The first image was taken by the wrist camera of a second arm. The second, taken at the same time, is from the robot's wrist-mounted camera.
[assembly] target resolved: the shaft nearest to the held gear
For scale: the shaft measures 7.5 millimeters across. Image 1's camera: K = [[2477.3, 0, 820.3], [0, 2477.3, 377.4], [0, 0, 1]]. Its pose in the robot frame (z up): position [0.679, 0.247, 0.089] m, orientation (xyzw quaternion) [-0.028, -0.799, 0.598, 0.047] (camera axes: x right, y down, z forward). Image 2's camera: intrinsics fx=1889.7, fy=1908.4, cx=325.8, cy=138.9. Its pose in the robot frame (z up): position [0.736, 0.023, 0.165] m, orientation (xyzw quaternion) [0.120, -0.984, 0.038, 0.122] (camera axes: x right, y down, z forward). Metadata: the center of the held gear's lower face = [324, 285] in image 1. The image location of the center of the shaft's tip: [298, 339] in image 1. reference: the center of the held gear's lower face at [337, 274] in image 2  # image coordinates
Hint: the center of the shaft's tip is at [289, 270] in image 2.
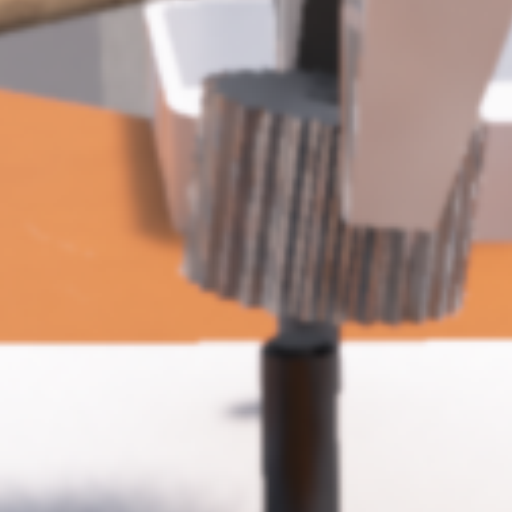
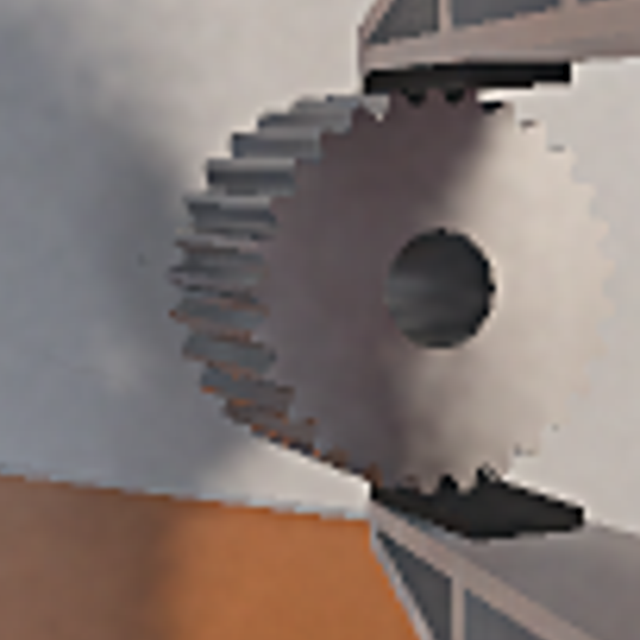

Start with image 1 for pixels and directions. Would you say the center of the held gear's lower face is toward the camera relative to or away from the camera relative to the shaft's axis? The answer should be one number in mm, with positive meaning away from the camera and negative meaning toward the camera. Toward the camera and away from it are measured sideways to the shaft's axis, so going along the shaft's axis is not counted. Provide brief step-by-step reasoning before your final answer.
Image 1: leading end at [324, 285], shaft at [298, 339]
Image 2: leading end at [337, 274], shaft at [289, 270]
Let g be the gap along the axis, d the offset away from image 1's camera, and s the offset to the right in image 1
s ≈ 2.4 mm
In image 1 it looks 5.0 mm out along the axis: 0.96 g + 0.27 d = 5.0
In image 2 it looks 0.0 mm across the axis (down is positive): -1.0 d + 0.04 s = 0.0
Solving: g = 5.2 mm, d = 0.1 mm
So: 0.1
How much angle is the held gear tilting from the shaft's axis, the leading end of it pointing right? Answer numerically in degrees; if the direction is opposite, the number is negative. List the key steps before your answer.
Leading end at [324, 285]
10 mm back along its center line: [336, 182]
If it were straight, that would be at [322, 181]
The difference has a component of 14.4 px right
At about 10.99 px/mm, that's 14.4 / 10.99 = 1.3 mm
Its rear end leans asin(1.3 / 10) = 7° that way, so its leading end points left
So: -7
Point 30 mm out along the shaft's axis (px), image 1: [292, 21]
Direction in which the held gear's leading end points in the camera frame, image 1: [-0.17, 0.95, 0.26]
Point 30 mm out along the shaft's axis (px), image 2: [403, 280]
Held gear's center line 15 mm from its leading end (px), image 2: [422, 287]
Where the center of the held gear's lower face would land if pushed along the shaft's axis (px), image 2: [320, 273]
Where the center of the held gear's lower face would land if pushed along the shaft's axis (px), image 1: [324, 338]
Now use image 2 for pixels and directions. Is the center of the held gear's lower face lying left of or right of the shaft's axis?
Right
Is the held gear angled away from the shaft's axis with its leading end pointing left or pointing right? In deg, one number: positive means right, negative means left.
-7
